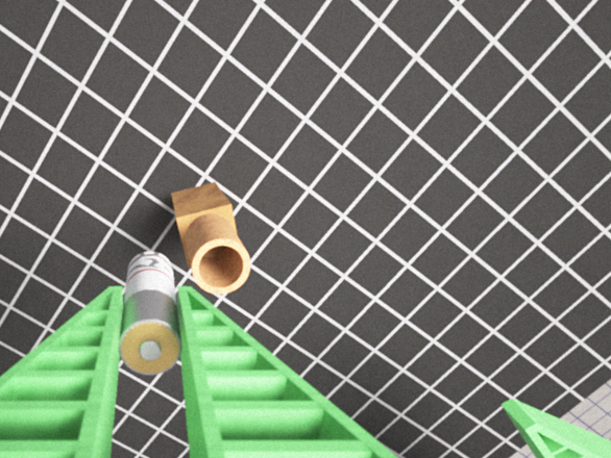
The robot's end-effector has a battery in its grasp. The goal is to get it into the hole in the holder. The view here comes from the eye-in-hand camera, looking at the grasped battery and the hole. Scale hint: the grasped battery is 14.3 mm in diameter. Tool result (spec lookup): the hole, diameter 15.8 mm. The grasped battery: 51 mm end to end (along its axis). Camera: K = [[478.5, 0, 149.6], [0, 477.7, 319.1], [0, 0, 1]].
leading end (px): (150, 272)
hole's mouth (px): (221, 267)
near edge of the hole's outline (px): (217, 245)
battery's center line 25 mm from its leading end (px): (150, 304)
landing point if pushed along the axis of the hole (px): (150, 257)
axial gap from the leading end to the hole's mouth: 15.3 mm
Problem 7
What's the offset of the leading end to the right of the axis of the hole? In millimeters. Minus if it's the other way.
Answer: -23.4
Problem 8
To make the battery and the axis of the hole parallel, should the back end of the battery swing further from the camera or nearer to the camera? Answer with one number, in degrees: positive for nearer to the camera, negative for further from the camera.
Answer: 0
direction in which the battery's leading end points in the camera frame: [0.00, -0.43, 0.90]
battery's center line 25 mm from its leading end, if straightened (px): (150, 304)
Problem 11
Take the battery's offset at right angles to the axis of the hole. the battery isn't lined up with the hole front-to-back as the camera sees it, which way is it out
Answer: forward, toward the camera
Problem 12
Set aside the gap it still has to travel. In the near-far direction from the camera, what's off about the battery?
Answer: It's too near the camera.
